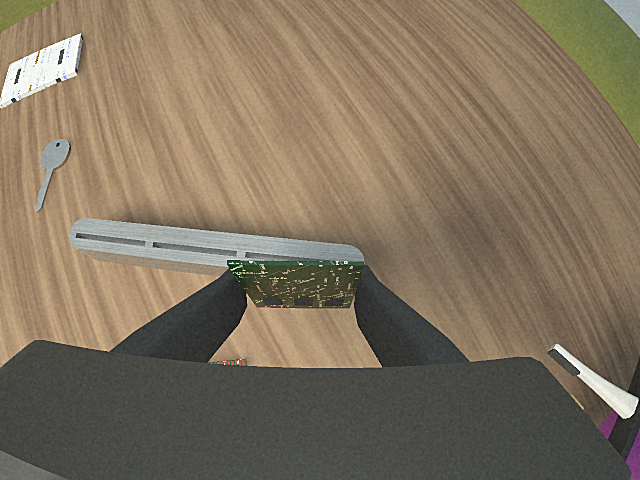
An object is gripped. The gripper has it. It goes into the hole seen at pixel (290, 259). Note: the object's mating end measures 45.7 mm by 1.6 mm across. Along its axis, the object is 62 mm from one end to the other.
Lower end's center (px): (302,306)
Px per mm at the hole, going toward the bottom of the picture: 1.9
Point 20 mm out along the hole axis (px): (291,247)
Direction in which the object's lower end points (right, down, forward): [0.00, 0.41, 0.91]
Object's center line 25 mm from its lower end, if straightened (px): (306,298)
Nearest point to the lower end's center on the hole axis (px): (290,256)
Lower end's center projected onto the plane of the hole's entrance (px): (302,308)

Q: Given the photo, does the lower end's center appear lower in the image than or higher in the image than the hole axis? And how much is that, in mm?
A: 25.4 mm lower

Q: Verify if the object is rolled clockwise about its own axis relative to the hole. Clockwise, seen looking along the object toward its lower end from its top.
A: No

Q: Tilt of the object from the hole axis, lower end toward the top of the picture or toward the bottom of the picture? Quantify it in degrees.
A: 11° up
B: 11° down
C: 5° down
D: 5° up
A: C

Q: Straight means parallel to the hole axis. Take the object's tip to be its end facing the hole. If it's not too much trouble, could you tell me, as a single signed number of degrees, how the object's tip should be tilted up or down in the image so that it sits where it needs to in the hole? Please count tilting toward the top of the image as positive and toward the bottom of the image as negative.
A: +5°

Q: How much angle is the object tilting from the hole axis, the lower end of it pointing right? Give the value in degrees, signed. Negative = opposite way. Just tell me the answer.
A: +6

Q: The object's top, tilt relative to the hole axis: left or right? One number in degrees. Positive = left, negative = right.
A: +6
